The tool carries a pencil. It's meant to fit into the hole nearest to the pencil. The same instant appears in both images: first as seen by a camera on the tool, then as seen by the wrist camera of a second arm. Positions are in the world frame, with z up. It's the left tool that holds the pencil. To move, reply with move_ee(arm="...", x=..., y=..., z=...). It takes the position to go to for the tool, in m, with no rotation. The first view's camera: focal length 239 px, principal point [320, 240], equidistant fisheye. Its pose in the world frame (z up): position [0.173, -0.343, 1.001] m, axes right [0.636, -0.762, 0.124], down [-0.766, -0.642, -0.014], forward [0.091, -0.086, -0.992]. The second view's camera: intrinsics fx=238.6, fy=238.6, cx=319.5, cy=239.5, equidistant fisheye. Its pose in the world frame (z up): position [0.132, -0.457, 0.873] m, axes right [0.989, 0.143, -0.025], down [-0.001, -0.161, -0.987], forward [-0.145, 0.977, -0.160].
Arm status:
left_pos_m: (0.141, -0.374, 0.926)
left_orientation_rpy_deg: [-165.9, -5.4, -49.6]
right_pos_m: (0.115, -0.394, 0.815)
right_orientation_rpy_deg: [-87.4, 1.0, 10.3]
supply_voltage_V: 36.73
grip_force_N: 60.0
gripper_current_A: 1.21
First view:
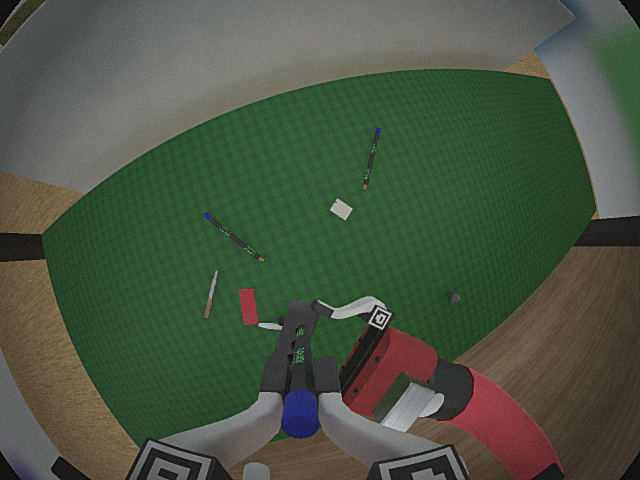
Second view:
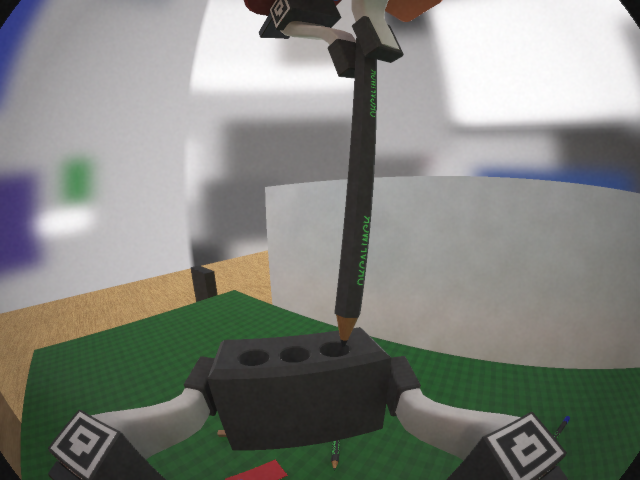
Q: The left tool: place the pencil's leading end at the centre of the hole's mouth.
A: move_ee(arm="left", x=0.138, y=-0.375, z=0.926)
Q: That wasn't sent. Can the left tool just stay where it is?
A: move_ee(arm="left", x=0.141, y=-0.374, z=0.926)
